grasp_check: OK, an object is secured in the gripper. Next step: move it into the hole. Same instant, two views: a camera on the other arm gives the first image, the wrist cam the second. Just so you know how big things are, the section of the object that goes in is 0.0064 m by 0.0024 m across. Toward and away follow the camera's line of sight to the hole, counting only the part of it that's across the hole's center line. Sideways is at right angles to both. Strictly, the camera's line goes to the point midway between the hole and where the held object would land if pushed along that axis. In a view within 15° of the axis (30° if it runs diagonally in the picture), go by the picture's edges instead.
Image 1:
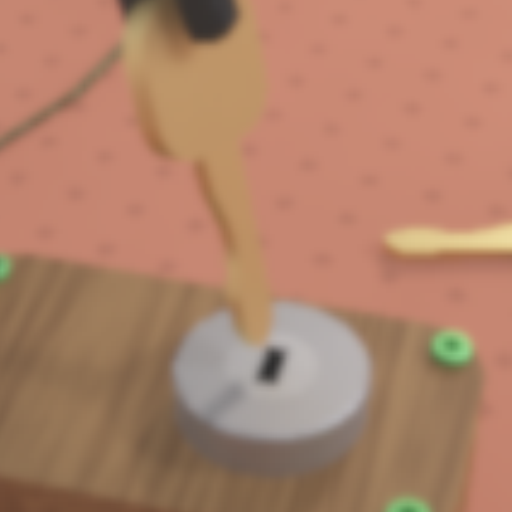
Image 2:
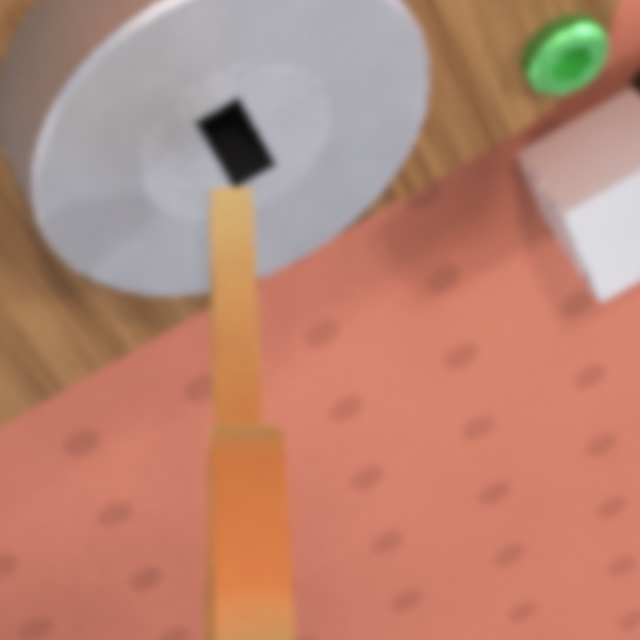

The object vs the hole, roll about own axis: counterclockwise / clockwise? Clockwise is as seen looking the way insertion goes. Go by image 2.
clockwise
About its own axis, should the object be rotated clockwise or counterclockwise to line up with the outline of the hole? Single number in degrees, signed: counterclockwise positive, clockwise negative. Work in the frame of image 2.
24
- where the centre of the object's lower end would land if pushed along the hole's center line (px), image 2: [207, 161]
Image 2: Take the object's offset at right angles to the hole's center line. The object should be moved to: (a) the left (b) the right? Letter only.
b
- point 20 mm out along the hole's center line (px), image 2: [366, 374]
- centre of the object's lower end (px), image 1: [256, 343]
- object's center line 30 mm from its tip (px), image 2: [241, 557]
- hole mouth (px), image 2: [236, 143]
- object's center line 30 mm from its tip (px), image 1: [209, 124]
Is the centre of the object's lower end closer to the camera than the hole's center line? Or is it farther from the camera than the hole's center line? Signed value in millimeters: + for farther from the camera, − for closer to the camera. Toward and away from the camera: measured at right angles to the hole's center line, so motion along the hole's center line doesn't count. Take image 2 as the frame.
0
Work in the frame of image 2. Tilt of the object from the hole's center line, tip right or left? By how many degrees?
right, 16°
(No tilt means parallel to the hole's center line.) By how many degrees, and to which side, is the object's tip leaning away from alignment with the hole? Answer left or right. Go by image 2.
16 degrees, right
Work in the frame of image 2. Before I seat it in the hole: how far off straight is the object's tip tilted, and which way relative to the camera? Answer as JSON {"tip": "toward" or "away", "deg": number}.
{"tip": "away", "deg": 15}
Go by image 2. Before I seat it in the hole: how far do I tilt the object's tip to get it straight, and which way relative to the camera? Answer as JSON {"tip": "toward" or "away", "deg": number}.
{"tip": "toward", "deg": 15}
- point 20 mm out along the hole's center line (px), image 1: [272, 248]
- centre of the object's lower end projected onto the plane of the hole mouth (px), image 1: [256, 363]
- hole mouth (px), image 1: [271, 365]
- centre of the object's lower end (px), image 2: [229, 200]
